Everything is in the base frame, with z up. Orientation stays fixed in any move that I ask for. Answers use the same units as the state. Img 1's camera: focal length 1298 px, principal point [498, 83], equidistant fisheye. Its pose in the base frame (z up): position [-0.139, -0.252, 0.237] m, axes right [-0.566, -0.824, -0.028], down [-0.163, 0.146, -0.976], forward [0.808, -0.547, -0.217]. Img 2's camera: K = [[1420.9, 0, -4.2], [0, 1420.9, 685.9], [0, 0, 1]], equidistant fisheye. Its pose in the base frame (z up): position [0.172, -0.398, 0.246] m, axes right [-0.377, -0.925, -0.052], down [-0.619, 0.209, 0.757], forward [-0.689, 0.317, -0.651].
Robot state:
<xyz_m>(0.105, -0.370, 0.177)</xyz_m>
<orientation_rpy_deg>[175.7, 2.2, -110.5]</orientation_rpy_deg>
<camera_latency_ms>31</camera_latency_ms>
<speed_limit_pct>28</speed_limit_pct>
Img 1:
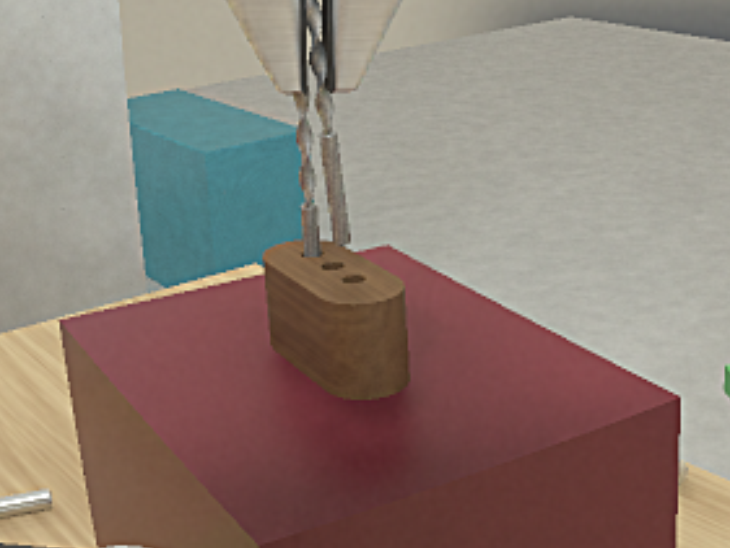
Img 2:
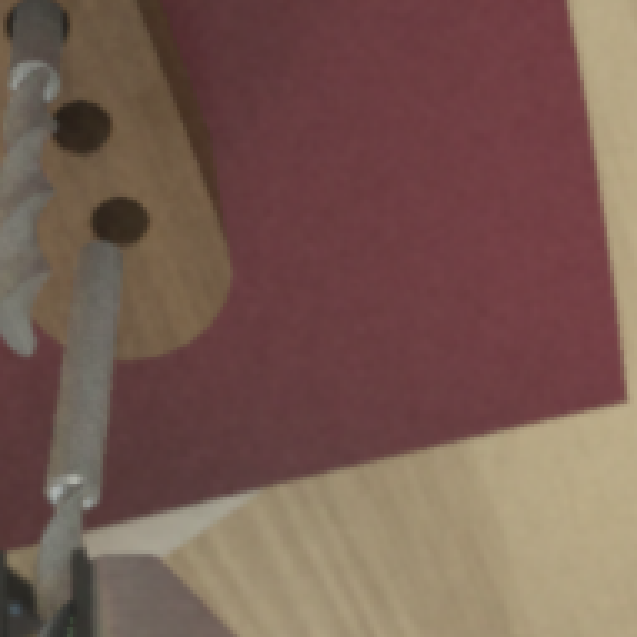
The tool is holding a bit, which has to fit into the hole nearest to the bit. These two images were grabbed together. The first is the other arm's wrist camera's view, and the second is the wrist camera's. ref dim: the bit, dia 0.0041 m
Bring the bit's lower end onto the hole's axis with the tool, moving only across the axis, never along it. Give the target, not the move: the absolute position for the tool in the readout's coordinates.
(0.103, -0.371, 0.177)
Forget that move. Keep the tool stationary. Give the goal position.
(0.105, -0.370, 0.177)
